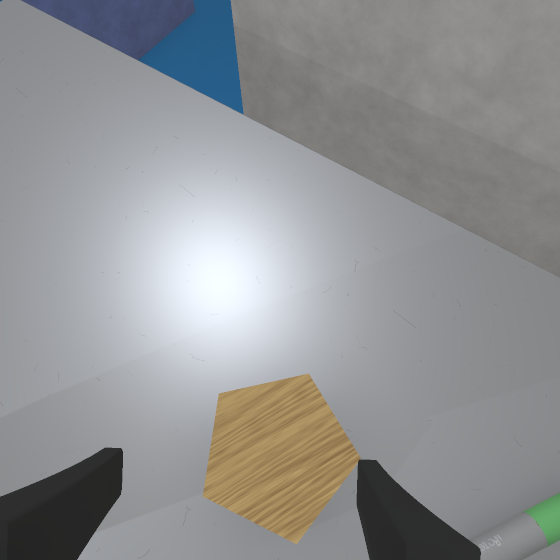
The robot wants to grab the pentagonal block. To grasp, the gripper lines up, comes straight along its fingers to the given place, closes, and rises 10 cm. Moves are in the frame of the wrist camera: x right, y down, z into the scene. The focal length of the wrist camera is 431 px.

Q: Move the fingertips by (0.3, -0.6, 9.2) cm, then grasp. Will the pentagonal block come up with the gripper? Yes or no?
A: No

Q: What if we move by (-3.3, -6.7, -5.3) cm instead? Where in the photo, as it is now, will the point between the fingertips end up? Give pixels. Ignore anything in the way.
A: (11, 220)

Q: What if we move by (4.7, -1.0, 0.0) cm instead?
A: (400, 441)

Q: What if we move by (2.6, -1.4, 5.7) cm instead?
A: (312, 382)
